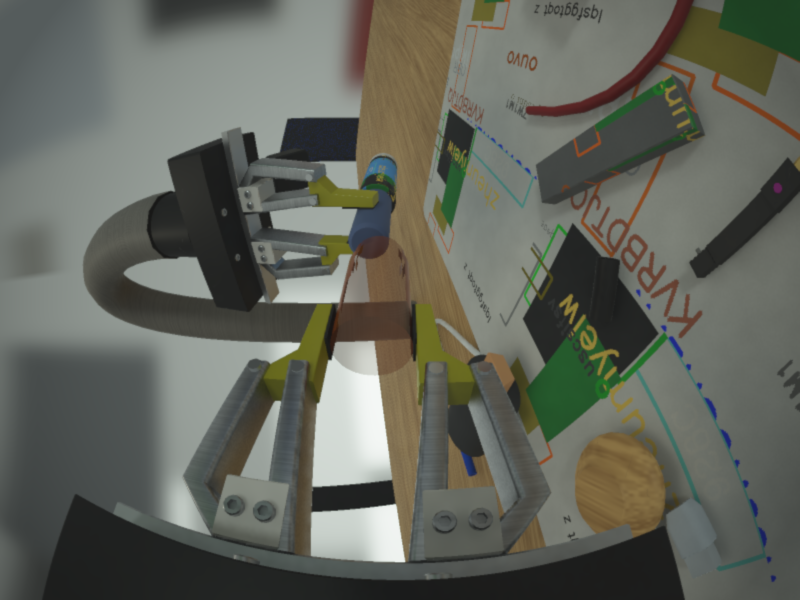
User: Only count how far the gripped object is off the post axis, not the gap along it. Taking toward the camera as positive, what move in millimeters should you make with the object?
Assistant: 5 mm
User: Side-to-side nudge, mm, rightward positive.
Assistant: -7 mm
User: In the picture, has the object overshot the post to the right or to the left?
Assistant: It has overshot to the right.
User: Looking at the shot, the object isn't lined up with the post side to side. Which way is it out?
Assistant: Right
